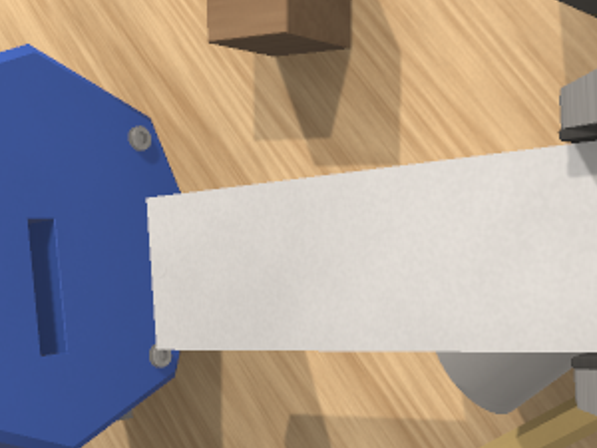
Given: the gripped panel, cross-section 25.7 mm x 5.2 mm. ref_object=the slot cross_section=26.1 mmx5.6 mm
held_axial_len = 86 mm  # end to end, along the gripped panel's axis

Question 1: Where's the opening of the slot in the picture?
x=47, y=287

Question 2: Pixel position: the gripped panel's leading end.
x=162, y=273

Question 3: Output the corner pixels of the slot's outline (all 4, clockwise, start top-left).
x=28, y=219, x=54, y=219, x=67, y=353, x=41, y=356

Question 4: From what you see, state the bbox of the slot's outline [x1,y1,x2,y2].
[28, 219, 67, 356]

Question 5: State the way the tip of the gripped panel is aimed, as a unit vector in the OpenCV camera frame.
[-0.83, 0.03, 0.56]

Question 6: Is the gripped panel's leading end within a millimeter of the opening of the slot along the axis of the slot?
no

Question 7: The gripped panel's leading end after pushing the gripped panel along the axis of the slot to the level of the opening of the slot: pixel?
x=47, y=287

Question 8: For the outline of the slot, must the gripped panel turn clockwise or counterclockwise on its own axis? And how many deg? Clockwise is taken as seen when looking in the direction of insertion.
0 deg

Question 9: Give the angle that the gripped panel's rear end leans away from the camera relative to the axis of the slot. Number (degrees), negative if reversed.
1

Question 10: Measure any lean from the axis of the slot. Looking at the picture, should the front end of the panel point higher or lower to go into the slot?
lower

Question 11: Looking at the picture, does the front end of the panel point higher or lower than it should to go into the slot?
higher

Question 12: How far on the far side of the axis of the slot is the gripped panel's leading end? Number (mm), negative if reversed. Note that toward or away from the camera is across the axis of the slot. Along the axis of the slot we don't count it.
0

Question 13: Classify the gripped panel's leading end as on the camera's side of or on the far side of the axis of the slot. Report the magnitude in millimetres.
0 mm
